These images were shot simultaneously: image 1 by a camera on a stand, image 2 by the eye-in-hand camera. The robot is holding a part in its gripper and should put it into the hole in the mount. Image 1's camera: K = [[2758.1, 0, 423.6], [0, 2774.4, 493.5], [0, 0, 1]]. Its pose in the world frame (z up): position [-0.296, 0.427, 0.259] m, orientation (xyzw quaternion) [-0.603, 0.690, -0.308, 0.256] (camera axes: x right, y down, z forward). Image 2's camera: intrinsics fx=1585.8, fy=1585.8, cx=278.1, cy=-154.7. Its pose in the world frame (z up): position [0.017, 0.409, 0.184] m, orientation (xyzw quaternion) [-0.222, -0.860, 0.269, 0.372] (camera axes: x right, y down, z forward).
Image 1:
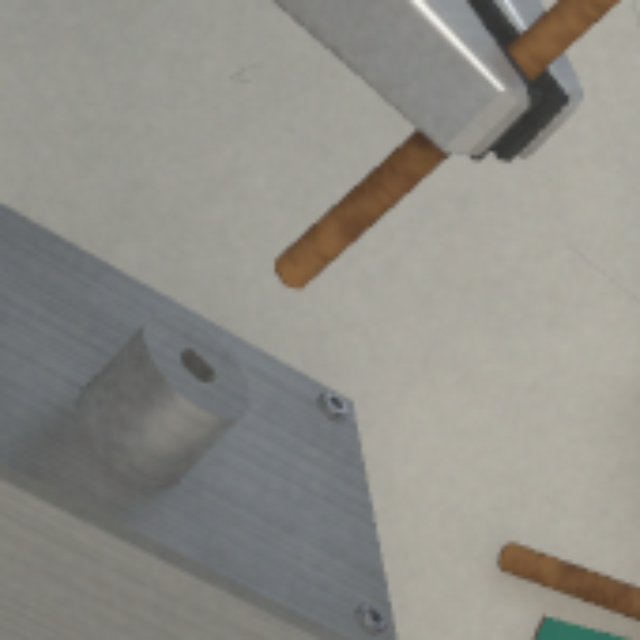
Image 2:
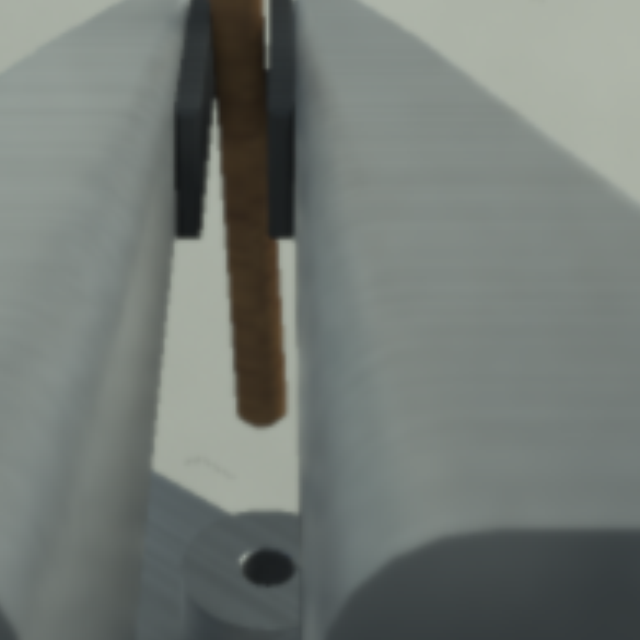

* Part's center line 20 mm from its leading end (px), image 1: (420, 154)
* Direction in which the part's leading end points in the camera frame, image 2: [0.05, 0.97, 0.22]
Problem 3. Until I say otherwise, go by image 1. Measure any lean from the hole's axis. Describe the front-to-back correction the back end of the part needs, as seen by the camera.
Leaning toward the camera
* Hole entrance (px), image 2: (267, 566)
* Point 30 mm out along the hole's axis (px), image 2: (276, 240)
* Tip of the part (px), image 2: (262, 418)
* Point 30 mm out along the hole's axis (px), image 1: (380, 176)
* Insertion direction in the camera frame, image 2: [-0.02, 0.97, 0.25]
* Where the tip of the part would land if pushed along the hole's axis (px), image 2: (258, 567)
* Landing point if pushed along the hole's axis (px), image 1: (201, 364)
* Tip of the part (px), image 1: (284, 278)
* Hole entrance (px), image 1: (198, 365)
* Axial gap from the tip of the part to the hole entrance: 14.1 mm
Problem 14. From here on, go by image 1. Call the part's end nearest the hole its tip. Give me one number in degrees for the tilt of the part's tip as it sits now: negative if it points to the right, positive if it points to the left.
+3°
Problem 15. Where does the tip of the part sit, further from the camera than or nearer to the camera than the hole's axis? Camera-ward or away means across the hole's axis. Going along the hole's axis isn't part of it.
Further
